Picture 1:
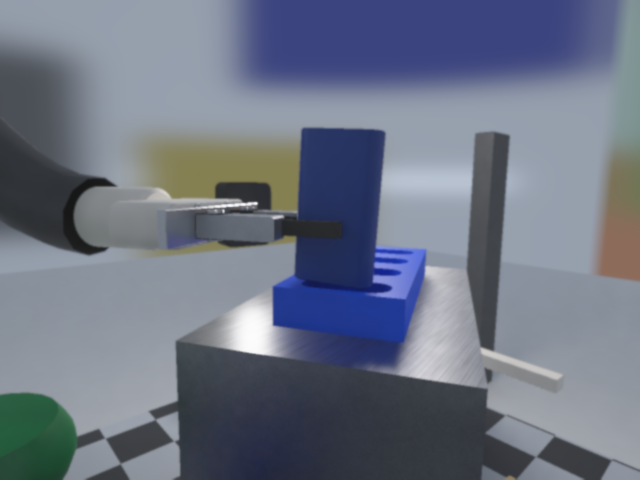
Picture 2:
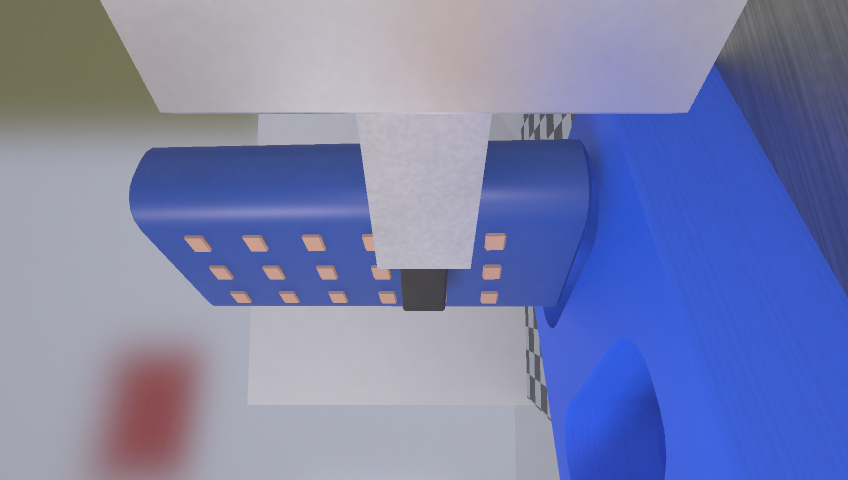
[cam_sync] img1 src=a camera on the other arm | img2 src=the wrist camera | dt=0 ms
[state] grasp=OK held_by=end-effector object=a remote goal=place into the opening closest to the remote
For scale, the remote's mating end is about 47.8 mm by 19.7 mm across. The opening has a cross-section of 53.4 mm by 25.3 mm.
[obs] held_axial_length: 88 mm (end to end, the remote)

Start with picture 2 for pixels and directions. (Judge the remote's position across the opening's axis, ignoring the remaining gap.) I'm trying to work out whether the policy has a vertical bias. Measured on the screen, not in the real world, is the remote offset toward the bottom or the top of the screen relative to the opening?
Top

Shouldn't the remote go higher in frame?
No

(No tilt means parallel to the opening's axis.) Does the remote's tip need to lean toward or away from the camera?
It needs to lean away from the camera.

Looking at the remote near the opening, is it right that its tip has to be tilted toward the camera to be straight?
No

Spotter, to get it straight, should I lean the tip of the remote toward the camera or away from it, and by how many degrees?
Away from the camera, 4°

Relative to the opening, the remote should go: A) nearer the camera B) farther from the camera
B

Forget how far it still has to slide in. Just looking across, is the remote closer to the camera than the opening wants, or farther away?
closer

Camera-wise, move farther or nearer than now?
Farther
